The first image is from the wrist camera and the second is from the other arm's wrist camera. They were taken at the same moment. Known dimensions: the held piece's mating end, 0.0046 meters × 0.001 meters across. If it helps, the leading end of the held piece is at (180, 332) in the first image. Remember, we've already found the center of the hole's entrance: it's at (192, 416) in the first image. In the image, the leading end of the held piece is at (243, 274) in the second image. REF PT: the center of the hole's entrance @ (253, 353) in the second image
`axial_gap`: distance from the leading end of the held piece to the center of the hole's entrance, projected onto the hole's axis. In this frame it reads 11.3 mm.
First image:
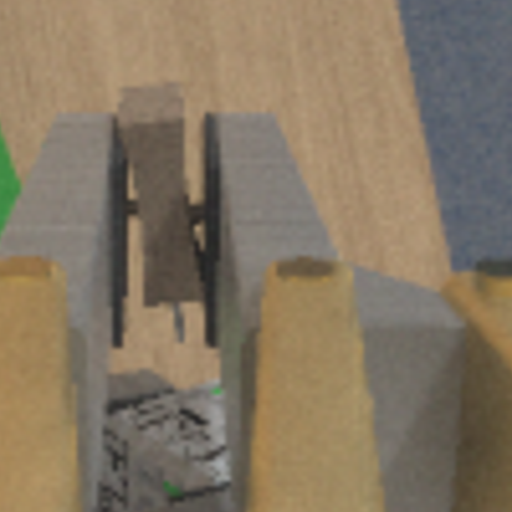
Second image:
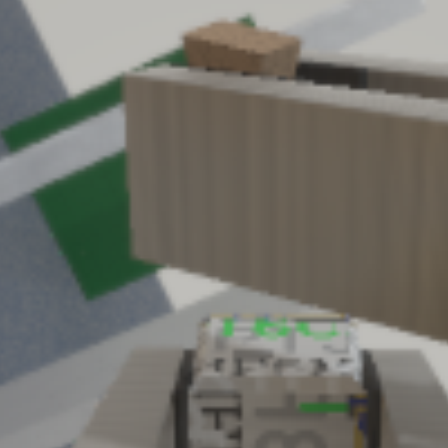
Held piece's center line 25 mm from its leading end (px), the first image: (156, 143)
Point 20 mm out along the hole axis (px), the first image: (195, 267)
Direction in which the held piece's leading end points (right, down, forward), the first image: [0.12, 0.90, 0.42]
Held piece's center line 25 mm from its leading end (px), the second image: (241, 80)
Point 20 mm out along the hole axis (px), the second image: (253, 205)
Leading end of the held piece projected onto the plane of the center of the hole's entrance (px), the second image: (243, 357)
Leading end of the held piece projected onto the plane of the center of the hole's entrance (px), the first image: (179, 415)

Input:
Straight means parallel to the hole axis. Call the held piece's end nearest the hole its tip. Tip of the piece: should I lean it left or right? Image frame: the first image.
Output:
Left.

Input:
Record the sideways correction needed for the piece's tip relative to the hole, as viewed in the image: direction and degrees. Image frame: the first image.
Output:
Left, 7.1°

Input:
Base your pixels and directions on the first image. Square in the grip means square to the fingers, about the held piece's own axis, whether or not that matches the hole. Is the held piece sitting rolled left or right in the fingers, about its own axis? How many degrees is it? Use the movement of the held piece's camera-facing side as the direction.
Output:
Hard to tell from this view: probably between 13.0° left and 24.0° right. I'd look again from closer, or from another side.

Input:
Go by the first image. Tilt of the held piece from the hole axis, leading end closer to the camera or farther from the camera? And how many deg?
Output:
Farther, 5.6°

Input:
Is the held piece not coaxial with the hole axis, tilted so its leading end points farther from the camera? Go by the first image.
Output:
Yes

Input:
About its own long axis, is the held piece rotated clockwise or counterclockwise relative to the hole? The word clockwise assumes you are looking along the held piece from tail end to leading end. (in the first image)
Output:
Clockwise

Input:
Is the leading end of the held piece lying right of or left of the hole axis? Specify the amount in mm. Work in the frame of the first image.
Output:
Left, 1.6 mm
